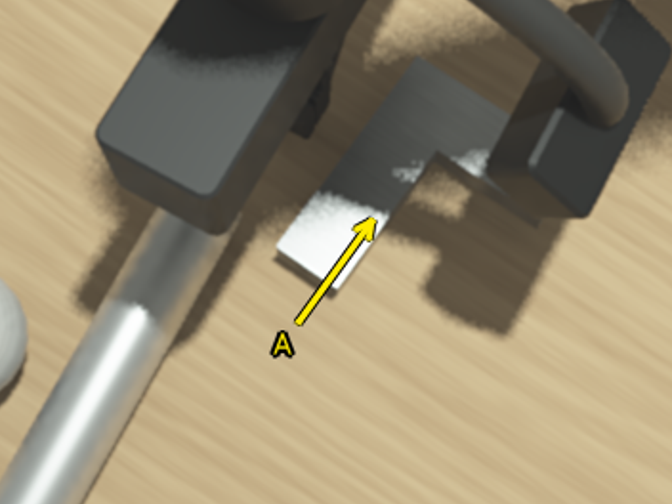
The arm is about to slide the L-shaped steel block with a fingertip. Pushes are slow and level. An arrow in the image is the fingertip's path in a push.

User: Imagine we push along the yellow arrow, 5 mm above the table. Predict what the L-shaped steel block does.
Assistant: It slides along with almost no turn.
